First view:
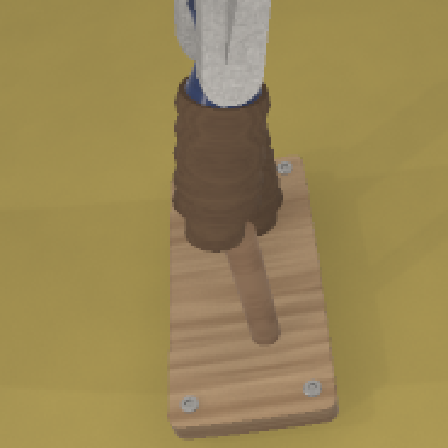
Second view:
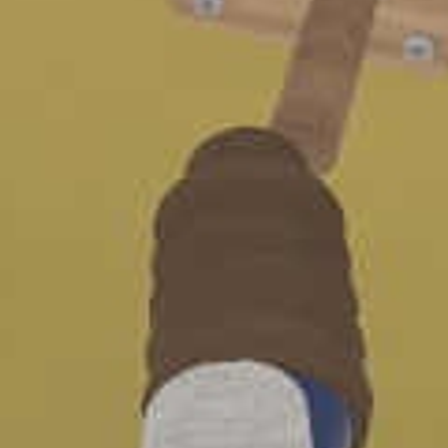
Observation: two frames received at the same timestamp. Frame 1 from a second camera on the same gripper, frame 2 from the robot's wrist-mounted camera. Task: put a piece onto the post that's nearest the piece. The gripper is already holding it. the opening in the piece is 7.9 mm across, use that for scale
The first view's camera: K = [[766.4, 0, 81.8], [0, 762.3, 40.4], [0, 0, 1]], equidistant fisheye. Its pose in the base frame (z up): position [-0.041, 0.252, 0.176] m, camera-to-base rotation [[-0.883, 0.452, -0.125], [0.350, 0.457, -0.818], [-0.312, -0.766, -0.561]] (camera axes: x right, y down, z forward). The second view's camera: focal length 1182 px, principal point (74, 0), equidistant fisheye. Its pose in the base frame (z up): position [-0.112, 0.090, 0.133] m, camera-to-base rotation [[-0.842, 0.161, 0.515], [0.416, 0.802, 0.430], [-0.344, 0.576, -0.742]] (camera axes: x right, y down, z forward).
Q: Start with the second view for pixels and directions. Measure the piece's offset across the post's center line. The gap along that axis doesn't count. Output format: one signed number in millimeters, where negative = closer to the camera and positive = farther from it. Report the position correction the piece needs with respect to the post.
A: -2.3

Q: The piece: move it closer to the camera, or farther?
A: Closer

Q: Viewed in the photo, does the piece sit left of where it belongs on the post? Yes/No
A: Yes

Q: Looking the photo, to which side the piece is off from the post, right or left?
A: Left

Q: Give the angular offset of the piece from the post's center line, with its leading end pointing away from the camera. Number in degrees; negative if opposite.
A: 14

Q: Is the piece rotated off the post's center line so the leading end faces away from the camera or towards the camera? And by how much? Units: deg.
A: 14° away

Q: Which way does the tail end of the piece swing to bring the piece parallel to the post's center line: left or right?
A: Left
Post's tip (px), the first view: (237, 233)
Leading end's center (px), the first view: (214, 233)
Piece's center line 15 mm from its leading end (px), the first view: (218, 173)
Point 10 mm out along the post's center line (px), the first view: (229, 203)
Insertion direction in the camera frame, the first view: [0.31, 0.77, 0.56]
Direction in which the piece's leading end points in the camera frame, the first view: [0.04, 0.90, 0.43]
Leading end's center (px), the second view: (246, 178)
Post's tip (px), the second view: (300, 150)
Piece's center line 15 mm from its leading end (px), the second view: (252, 277)
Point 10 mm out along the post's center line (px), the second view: (276, 224)
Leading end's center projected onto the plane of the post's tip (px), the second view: (255, 153)
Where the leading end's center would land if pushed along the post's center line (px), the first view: (217, 243)

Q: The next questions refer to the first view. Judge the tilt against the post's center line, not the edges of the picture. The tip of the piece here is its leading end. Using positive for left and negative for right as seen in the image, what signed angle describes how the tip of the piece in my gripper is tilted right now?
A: 16°

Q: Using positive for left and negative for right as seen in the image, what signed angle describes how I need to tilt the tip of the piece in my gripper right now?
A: -16°

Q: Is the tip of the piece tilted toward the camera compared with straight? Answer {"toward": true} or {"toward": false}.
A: {"toward": true}

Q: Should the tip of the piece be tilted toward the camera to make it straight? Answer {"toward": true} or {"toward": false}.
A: {"toward": false}
